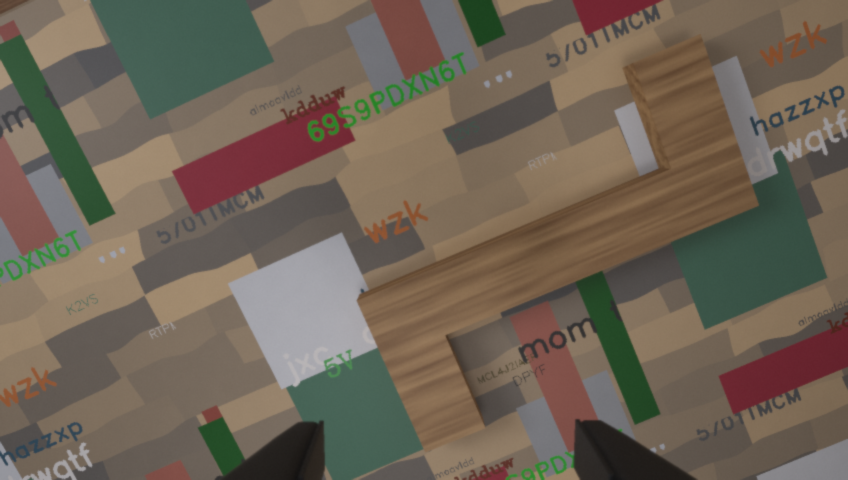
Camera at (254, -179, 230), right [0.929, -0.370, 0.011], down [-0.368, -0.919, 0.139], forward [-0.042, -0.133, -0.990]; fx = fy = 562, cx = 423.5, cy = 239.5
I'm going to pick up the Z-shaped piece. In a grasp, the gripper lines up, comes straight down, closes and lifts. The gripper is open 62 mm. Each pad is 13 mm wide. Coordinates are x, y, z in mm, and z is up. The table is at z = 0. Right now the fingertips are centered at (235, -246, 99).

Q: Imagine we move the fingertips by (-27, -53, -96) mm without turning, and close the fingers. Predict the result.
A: The fingers miss it, and close on air.
